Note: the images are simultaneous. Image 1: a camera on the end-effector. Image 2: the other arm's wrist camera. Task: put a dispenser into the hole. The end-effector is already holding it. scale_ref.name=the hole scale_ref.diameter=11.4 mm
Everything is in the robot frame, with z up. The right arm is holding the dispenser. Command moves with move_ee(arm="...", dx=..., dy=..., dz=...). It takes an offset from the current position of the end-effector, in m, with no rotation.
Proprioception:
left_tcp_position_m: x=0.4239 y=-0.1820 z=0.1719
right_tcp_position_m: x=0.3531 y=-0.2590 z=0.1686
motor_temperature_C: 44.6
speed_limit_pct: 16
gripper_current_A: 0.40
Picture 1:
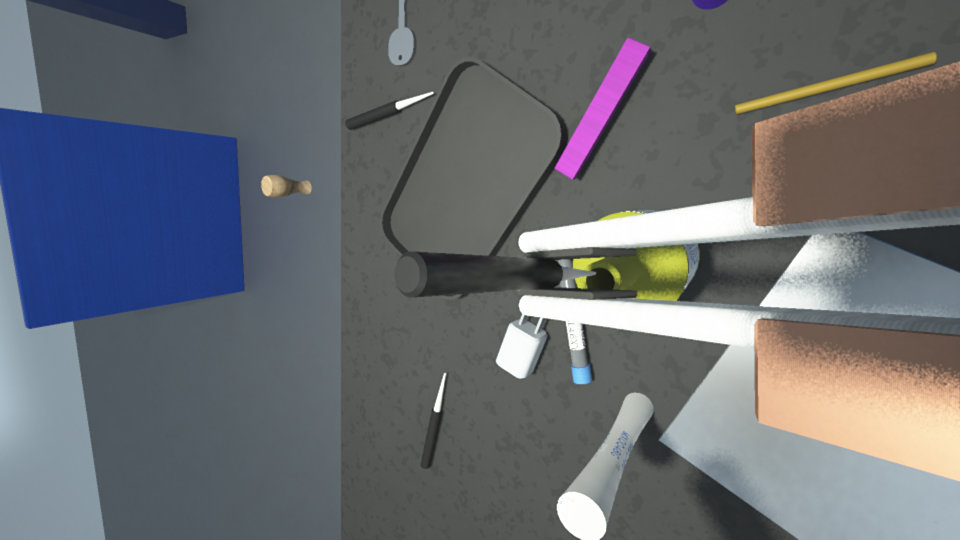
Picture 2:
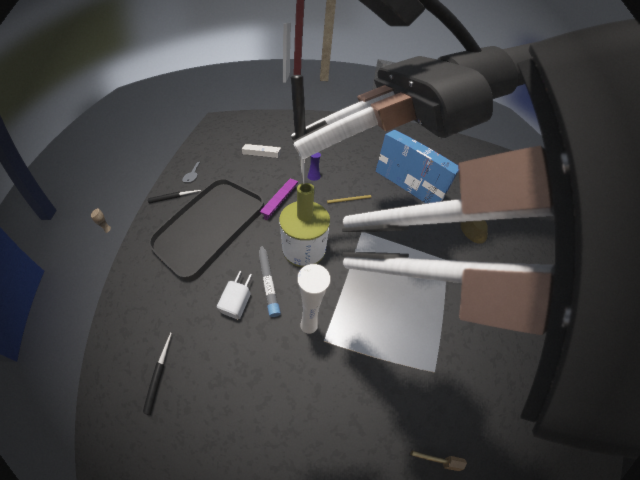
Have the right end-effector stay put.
move_ee(arm="right", dx=0.0000, dy=0.0000, dz=0.0000)
